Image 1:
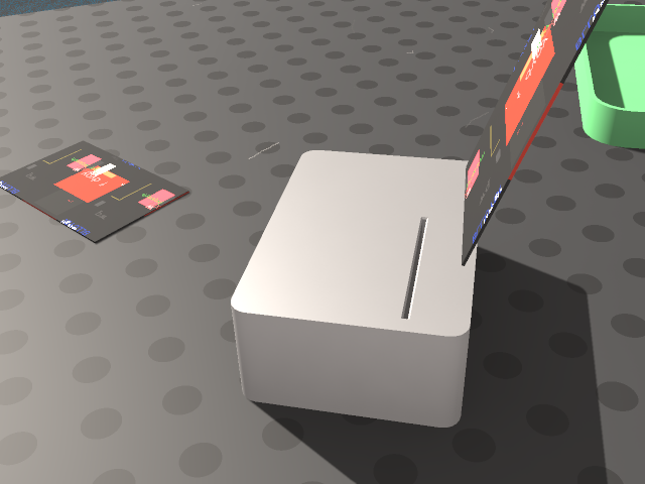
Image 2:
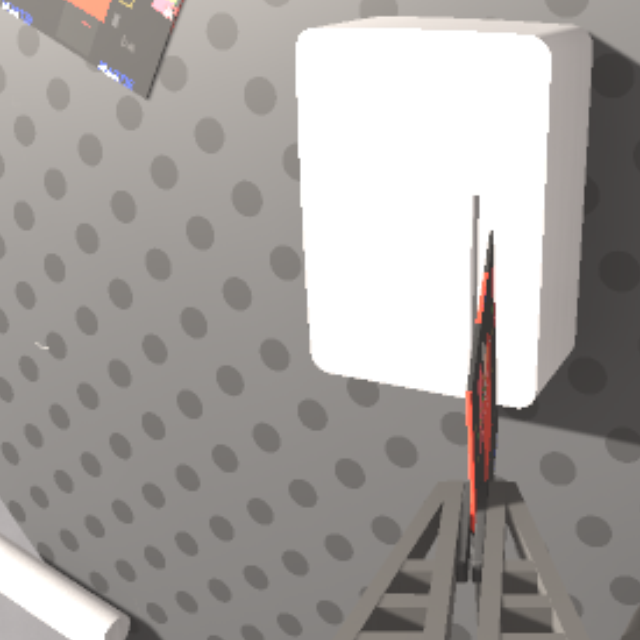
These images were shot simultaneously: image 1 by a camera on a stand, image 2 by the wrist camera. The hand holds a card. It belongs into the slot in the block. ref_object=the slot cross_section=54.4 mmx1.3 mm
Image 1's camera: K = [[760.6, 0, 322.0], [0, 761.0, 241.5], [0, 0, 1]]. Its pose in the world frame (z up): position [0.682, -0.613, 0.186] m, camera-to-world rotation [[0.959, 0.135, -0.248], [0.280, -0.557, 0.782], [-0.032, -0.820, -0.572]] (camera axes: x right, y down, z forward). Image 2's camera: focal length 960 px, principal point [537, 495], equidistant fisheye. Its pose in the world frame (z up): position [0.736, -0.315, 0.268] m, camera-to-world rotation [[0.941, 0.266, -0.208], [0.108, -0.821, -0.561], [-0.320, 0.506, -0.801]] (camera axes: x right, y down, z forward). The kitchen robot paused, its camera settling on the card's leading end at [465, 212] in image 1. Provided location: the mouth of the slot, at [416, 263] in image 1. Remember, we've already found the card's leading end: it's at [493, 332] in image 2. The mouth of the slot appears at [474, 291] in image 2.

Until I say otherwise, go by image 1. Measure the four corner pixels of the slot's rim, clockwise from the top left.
[422, 219], [426, 219], [408, 315], [403, 315]

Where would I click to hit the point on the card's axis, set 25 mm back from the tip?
[499, 144]

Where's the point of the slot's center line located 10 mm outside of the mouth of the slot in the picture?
[417, 237]

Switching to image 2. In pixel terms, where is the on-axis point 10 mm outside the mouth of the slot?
[460, 304]

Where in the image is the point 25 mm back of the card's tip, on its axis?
[489, 376]

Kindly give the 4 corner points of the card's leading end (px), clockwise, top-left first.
[490, 235], [493, 235], [497, 422], [494, 422]

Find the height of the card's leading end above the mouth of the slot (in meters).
0.022

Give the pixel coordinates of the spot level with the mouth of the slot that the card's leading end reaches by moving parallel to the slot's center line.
[523, 303]

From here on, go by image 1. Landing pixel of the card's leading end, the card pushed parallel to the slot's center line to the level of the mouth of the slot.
[459, 269]

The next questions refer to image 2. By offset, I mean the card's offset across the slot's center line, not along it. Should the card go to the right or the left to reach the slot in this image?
The left

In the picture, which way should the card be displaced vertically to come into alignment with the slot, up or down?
Up

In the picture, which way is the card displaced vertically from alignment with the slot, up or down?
Down

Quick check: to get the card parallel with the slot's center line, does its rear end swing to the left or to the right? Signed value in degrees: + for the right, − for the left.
-19

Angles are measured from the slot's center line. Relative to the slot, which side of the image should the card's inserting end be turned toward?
Right

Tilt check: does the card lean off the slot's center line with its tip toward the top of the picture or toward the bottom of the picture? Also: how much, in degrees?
1° up

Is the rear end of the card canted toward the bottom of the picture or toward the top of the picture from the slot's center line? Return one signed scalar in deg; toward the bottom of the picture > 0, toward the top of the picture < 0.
1

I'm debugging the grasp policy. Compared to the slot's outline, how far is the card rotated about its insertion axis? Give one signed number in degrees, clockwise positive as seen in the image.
-2°

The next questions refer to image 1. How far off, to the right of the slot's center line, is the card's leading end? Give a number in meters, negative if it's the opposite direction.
0.014

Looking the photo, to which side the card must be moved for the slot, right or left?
Left
